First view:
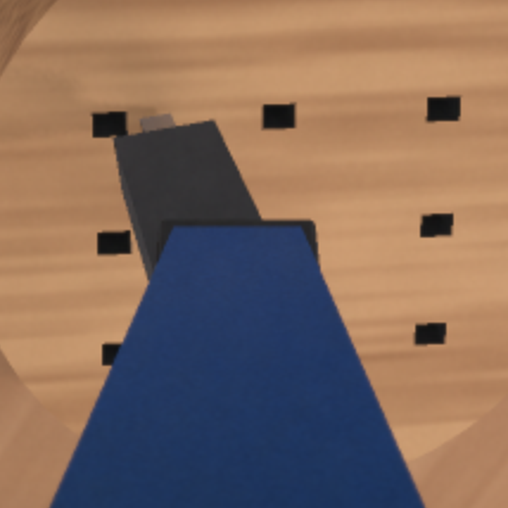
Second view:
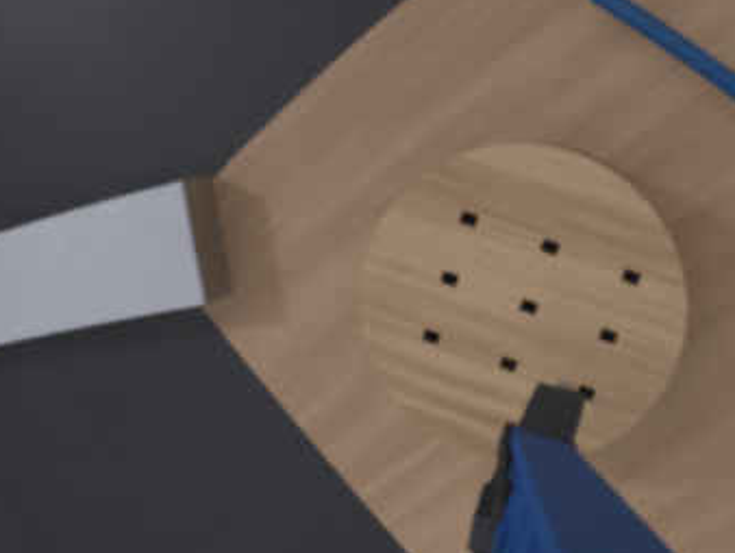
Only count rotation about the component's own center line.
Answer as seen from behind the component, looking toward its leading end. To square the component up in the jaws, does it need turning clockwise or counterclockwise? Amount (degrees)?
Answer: Clockwise, 7°
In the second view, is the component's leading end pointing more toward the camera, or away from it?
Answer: Away
